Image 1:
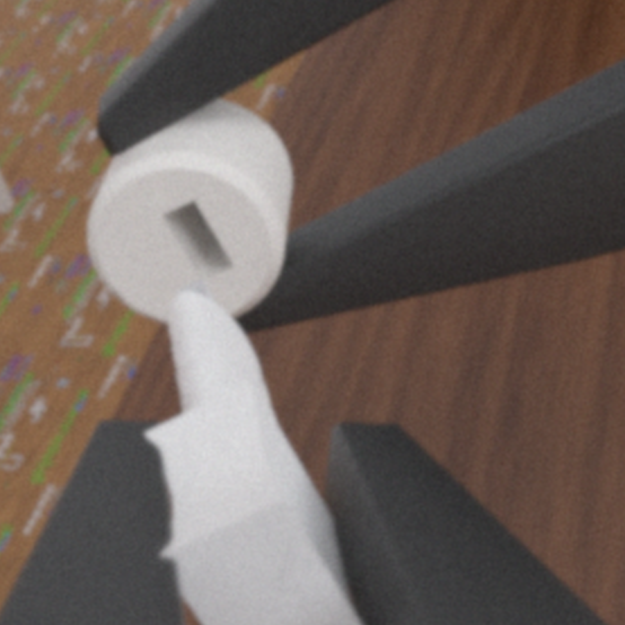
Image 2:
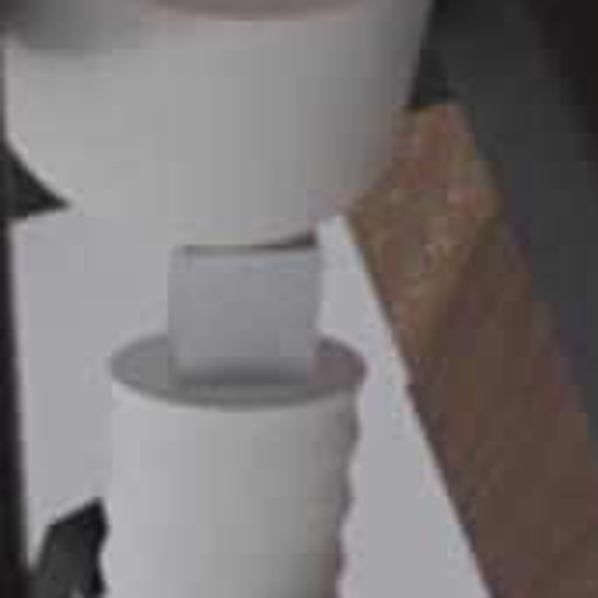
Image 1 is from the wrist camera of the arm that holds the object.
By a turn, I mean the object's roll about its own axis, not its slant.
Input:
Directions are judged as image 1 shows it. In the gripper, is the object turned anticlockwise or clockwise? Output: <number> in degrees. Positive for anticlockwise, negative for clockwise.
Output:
30.6
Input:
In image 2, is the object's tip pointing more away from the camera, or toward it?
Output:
Toward
